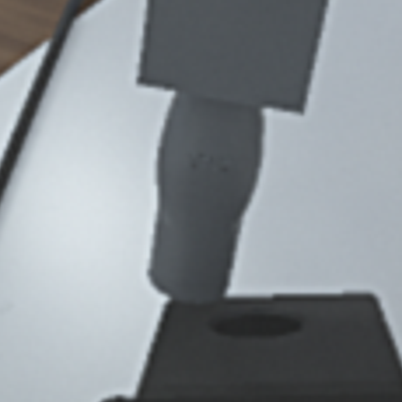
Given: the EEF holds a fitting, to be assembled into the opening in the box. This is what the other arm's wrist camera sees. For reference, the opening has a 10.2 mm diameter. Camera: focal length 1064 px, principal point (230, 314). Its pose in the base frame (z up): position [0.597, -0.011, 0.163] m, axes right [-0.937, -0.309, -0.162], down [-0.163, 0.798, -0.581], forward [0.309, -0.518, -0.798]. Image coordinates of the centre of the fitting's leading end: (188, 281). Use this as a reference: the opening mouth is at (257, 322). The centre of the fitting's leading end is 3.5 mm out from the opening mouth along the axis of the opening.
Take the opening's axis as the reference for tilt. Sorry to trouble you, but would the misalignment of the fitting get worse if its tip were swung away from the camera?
Yes
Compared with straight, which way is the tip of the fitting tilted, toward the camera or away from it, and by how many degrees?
Away from the camera, 16°
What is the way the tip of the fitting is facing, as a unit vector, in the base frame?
[0.19, 0.44, -0.88]
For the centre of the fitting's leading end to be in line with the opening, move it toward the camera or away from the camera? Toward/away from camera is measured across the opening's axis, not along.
toward
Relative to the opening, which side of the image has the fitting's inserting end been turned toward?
Left
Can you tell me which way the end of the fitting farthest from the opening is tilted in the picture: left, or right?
Right
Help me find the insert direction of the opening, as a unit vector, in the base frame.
[-0.10, 0.60, -0.79]
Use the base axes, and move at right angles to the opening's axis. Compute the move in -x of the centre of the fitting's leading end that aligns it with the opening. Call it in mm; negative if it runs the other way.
9.2
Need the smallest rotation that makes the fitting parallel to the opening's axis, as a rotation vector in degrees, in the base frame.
[11, 14, 9]
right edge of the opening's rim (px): (303, 320)
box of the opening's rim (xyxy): [212, 309, 303, 336]
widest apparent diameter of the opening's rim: 91 px
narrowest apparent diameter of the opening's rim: 27 px
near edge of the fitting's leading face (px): (185, 302)
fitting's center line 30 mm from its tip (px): (231, 29)
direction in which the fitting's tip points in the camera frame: [-0.17, 0.83, 0.53]
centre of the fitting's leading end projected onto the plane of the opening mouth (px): (189, 310)
